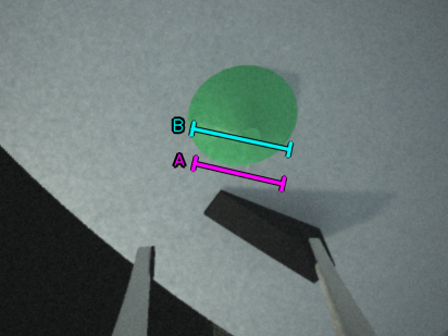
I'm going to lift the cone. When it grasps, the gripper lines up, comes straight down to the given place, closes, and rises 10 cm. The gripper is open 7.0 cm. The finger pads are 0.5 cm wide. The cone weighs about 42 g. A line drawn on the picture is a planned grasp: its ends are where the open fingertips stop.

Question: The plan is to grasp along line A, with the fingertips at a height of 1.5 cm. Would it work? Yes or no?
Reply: No
